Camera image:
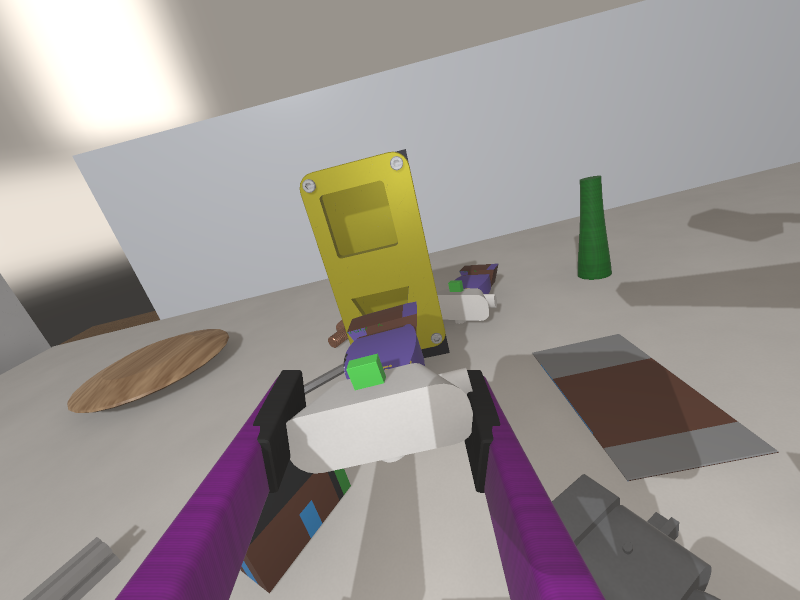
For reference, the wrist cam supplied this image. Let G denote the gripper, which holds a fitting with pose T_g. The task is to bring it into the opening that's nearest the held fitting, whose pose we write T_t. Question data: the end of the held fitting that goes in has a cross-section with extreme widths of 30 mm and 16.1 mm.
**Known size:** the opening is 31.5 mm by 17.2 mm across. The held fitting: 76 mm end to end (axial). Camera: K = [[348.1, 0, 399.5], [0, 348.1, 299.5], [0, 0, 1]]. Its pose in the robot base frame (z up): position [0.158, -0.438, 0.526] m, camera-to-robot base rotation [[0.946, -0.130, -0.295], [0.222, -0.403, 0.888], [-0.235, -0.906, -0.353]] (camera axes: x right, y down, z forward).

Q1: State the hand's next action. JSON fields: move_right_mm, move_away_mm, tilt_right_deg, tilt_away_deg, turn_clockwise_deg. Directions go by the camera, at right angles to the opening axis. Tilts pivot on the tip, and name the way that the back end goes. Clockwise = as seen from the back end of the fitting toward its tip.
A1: {"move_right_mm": -3.9, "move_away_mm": 3.7, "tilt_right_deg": 1, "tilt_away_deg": 1, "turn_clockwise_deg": 3}

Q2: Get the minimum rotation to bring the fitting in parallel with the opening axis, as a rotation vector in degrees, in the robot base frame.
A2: [1, 0, 1]

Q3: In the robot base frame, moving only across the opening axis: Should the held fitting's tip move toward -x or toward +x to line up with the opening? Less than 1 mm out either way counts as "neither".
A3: -x

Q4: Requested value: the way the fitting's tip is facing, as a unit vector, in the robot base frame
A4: [-0.20, 0.98, -0.02]

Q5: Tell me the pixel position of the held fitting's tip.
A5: (390, 318)

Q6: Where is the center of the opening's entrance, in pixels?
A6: (383, 307)

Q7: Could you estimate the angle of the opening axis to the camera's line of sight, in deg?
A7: 23

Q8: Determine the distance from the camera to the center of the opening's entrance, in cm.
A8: 18.6 cm

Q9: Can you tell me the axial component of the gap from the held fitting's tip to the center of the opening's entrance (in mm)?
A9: 21.6

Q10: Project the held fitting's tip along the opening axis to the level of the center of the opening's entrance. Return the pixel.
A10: (391, 301)

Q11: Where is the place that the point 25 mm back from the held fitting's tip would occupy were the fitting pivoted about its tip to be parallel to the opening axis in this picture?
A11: (388, 344)
